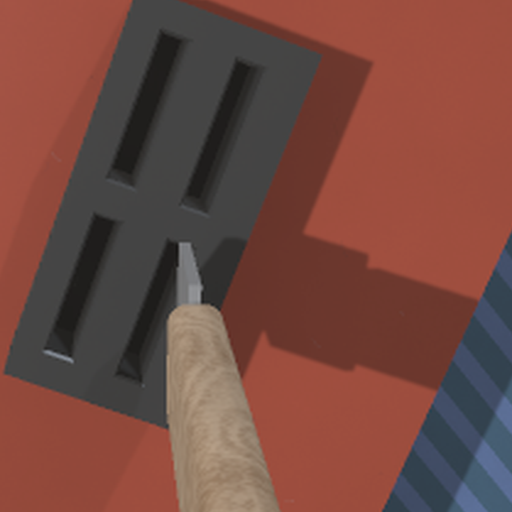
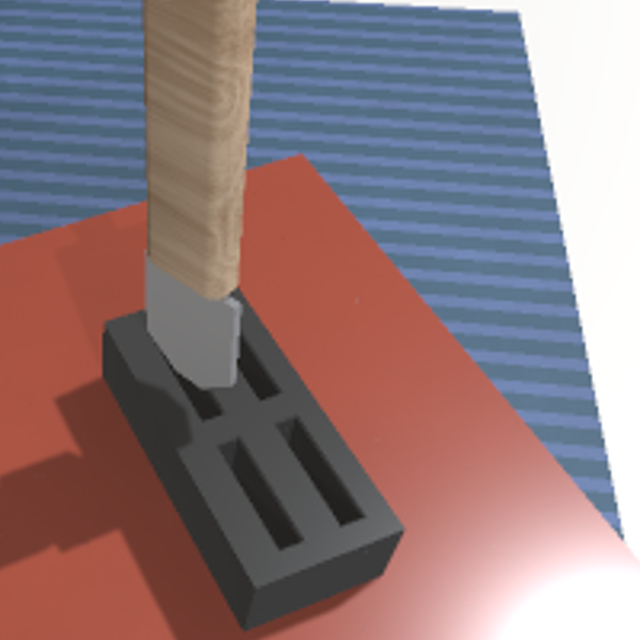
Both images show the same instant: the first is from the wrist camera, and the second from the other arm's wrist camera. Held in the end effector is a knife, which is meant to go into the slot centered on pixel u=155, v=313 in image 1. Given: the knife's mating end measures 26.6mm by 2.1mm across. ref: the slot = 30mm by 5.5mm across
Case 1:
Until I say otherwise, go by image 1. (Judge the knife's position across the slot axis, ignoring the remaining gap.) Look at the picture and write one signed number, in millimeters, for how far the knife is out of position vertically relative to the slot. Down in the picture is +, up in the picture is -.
-5.2 mm
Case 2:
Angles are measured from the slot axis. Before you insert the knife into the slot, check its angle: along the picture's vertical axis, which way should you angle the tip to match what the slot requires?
Down
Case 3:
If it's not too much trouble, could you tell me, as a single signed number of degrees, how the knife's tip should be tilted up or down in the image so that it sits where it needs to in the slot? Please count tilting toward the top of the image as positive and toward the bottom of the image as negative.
-5°
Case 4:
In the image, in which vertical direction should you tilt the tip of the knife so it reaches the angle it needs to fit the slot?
Down
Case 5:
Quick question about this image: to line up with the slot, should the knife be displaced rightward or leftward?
It should be displaced leftward.
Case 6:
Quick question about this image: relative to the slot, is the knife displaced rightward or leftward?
It's displaced rightward.
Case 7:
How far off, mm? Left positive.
-4.5 mm
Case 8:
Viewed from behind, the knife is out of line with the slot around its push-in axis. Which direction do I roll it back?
Clockwise
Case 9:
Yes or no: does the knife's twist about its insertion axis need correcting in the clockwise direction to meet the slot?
Yes
